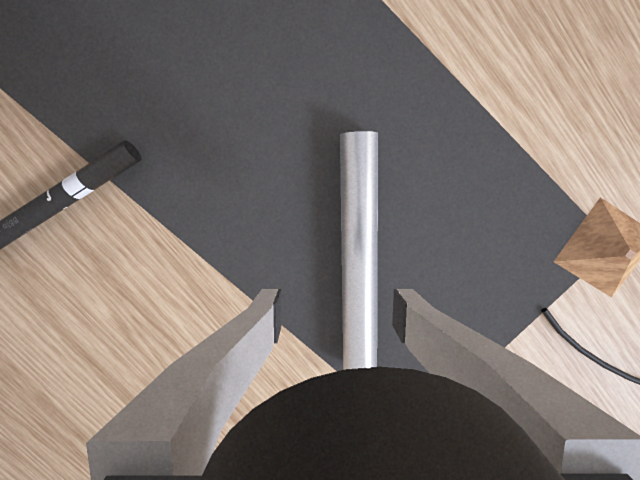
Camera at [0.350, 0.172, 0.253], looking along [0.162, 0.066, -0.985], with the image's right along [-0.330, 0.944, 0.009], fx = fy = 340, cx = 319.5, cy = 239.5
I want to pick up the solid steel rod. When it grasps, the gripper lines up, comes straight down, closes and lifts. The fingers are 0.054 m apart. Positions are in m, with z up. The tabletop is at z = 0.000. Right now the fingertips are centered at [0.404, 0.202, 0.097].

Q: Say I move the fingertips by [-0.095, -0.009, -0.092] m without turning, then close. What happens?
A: It swings in the fingers, since they grip too far from its center of mass.

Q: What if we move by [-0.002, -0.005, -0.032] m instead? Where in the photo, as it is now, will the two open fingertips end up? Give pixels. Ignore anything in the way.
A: [280, 281] and [373, 281]

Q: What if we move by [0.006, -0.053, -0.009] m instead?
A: [180, 279] and [287, 279]

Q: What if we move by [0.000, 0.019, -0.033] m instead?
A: [318, 296] and [410, 296]

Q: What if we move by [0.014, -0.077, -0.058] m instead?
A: [171, 256] and [254, 256]

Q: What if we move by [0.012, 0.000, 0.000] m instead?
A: [273, 328] and [383, 328]

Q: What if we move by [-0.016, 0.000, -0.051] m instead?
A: [297, 254] and [384, 254]

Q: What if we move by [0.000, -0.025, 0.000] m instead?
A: [232, 291] and [345, 291]

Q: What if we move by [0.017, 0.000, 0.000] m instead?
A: [270, 338] and [380, 337]
